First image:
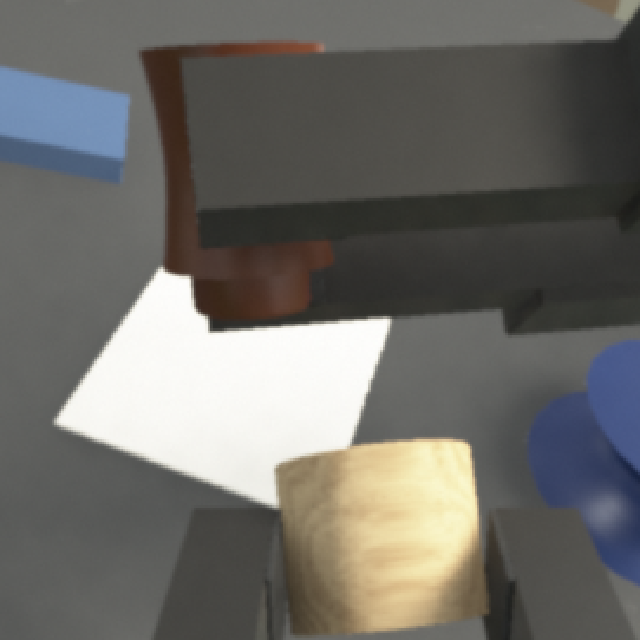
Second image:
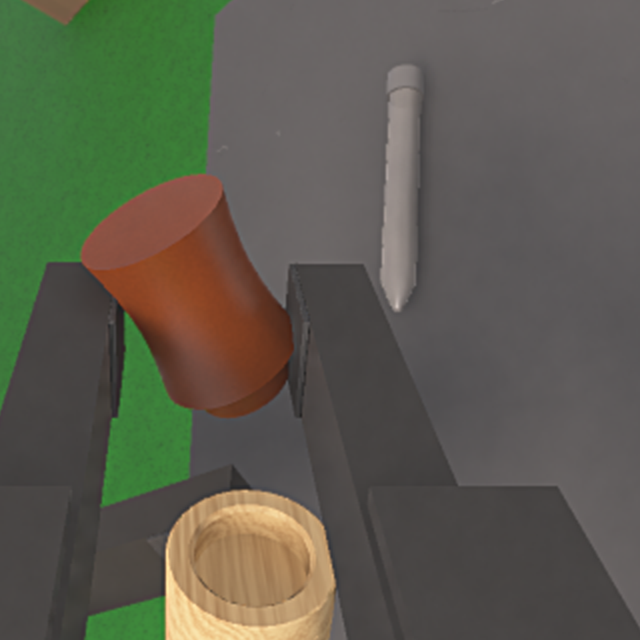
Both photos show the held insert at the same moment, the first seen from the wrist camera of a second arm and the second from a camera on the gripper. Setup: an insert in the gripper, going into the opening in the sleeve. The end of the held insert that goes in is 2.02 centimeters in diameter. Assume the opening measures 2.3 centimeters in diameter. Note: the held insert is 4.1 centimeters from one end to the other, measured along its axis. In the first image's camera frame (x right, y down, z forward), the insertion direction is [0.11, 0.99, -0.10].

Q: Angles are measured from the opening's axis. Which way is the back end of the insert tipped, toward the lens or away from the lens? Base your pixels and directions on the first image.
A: Toward the lens
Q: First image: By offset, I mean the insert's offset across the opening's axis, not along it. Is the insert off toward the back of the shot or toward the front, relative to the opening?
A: Toward the front
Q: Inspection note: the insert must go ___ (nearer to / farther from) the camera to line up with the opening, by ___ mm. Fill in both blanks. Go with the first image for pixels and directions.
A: Farther from, 3 mm
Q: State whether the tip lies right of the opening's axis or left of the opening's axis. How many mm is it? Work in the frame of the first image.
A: left, 18 mm
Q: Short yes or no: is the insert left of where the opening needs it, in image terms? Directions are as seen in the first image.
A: Yes
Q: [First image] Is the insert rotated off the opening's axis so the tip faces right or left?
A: left
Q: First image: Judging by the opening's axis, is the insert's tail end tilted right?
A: yes
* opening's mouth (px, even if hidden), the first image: (371, 456)
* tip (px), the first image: (252, 308)
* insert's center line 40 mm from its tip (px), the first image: (232, 54)
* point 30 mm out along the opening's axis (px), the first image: (352, 289)
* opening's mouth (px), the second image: (252, 552)
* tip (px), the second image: (245, 382)
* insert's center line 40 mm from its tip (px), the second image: (152, 223)
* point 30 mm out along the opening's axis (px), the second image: (260, 433)
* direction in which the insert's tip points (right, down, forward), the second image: [0.44, 0.79, 0.41]
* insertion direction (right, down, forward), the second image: [-0.02, 0.89, 0.45]
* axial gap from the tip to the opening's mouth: 28 mm
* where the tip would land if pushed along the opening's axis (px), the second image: (239, 485)
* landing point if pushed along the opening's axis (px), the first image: (268, 465)
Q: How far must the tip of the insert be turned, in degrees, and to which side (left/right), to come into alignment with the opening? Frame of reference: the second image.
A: 27 degrees, left
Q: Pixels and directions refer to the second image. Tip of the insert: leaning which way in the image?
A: Right
